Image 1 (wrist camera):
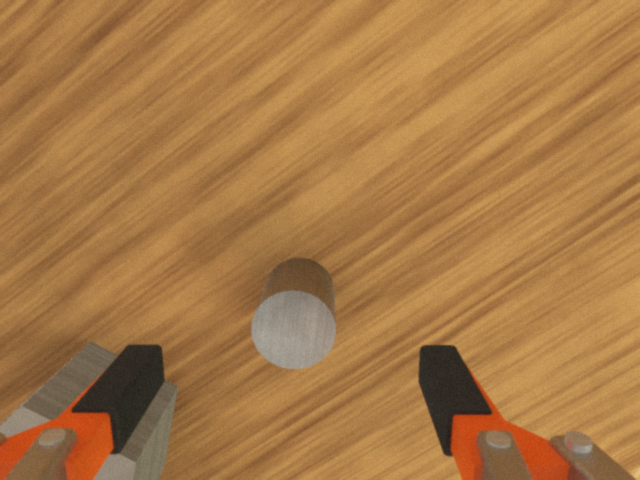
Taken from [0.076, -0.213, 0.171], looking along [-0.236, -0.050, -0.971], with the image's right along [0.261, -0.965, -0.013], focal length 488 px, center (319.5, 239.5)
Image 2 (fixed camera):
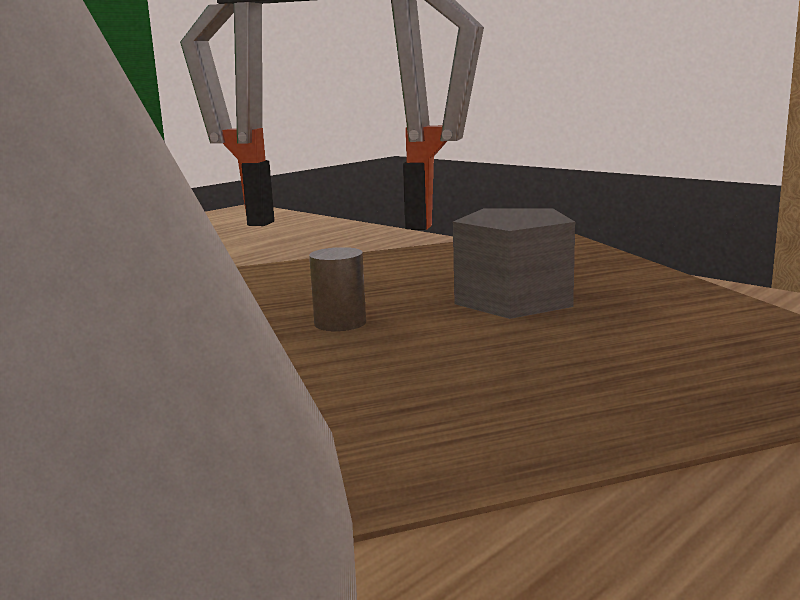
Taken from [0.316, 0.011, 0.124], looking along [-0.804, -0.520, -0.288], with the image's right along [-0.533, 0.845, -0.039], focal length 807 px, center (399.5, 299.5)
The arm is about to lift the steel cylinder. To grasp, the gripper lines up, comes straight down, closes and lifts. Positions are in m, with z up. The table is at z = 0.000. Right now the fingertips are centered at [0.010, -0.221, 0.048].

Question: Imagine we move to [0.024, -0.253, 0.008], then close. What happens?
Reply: A finger hits the steel cylinder on the way in.

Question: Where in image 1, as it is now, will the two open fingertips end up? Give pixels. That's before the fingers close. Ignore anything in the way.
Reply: [294, 296] and [495, 296]

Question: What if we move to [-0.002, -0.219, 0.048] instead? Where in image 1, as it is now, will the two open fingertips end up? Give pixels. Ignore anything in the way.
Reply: [149, 400] and [398, 401]

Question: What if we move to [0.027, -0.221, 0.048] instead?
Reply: [175, 308] and [438, 308]

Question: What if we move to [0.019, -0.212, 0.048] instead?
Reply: [136, 326] and [395, 326]
